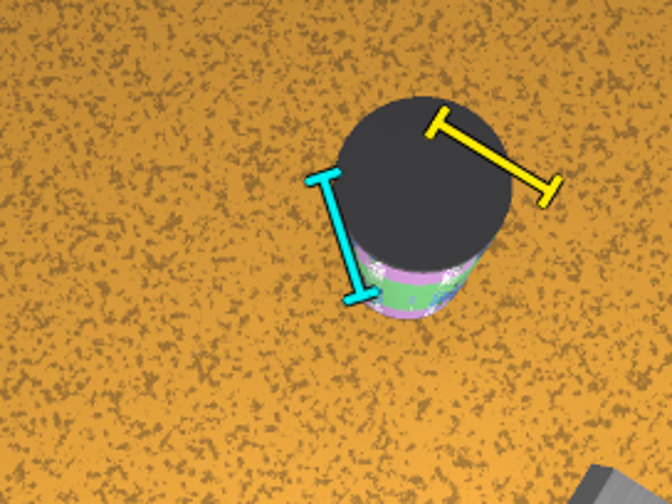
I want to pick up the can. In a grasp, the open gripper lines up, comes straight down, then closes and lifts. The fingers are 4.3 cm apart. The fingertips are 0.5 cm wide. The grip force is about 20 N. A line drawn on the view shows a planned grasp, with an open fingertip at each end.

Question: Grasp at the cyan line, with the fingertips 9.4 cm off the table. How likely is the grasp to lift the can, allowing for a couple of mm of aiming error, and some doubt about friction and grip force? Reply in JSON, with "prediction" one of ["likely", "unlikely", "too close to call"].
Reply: {"prediction": "unlikely"}
